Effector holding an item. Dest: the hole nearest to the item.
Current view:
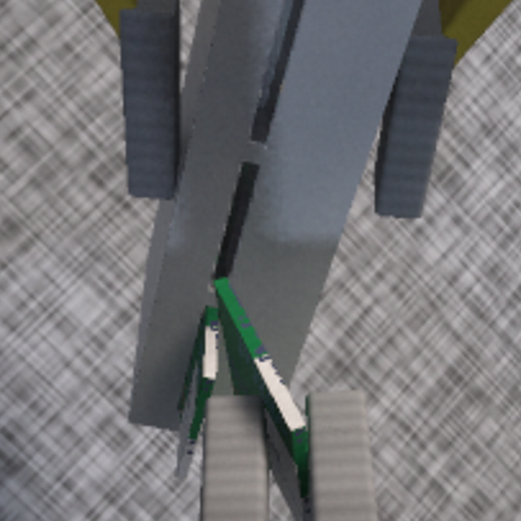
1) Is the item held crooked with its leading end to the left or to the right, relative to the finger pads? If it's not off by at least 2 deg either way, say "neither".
left
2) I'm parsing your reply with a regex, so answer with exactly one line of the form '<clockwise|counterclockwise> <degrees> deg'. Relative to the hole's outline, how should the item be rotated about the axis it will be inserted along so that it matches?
clockwise 22 deg
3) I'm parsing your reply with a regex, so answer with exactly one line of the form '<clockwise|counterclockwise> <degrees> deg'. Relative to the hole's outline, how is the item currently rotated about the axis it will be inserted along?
counterclockwise 22 deg
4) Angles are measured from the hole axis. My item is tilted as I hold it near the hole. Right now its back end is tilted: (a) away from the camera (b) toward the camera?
a
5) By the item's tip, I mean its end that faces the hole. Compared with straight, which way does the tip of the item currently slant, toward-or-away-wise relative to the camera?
Toward the camera
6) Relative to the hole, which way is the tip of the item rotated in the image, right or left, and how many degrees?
Left, 19 degrees
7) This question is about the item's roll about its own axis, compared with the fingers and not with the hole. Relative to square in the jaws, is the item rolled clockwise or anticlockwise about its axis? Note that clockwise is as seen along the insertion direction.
anticlockwise
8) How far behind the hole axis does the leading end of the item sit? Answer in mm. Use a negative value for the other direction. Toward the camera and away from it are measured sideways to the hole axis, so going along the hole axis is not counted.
2.1
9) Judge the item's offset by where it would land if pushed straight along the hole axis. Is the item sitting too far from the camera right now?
Yes
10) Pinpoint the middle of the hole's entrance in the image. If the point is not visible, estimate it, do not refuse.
[233, 230]
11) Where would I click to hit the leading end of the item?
[230, 339]
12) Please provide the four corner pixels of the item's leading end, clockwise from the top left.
[212, 280], [226, 276], [246, 393], [234, 397]
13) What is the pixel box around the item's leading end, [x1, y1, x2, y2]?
[212, 276, 246, 397]
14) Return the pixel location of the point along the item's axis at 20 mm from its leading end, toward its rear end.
[275, 427]
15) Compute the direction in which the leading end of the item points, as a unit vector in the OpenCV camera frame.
[-0.36, -0.73, 0.58]
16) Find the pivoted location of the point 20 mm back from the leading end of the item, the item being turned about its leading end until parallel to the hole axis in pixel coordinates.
[228, 425]
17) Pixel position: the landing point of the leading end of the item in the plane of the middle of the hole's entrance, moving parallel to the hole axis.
[233, 241]
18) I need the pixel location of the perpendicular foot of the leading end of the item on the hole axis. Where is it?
[231, 328]
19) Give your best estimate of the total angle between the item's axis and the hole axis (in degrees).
20
